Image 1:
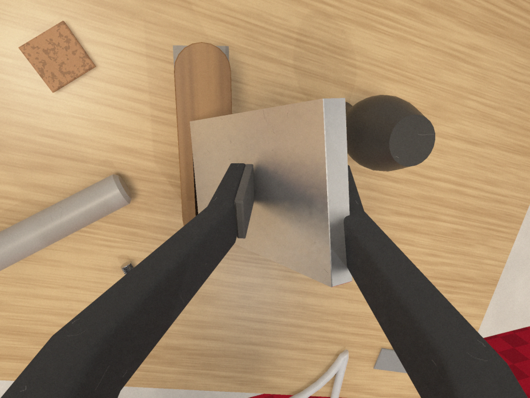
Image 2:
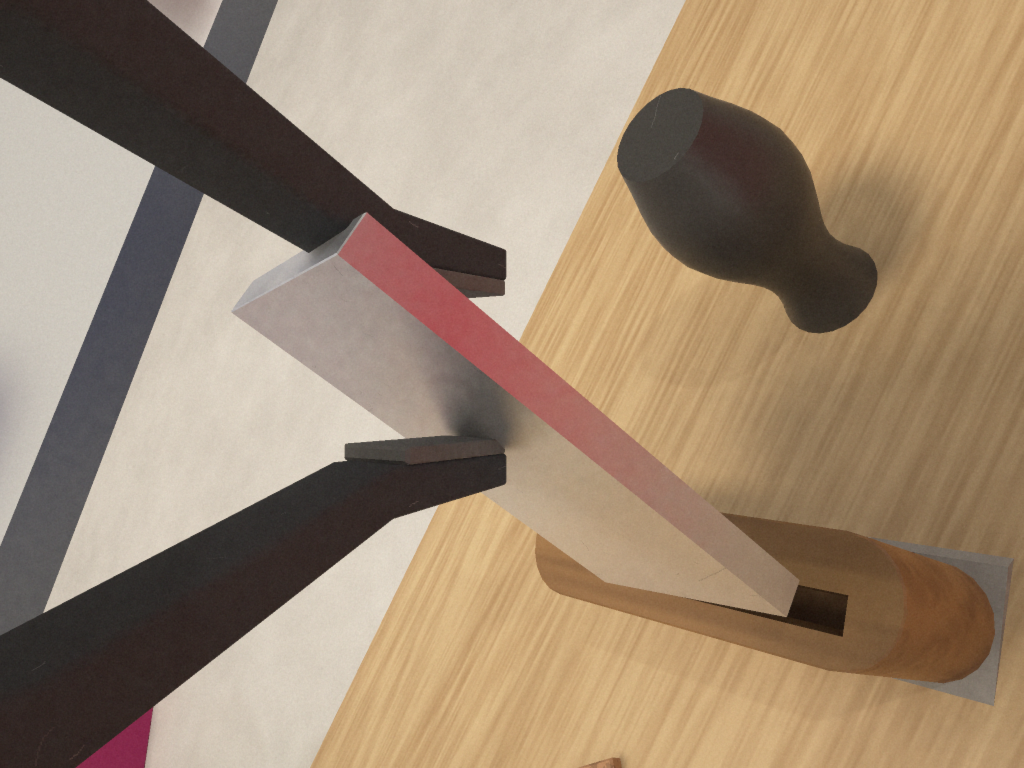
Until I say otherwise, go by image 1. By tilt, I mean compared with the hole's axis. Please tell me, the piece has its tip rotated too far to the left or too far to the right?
Too far to the left.

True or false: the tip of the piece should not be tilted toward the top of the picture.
False

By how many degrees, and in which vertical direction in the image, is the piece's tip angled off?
8° down

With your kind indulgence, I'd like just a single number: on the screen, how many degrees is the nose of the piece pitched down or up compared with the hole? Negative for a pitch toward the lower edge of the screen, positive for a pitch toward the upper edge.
-8°

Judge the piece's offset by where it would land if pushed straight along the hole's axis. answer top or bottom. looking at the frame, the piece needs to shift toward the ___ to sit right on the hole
bottom
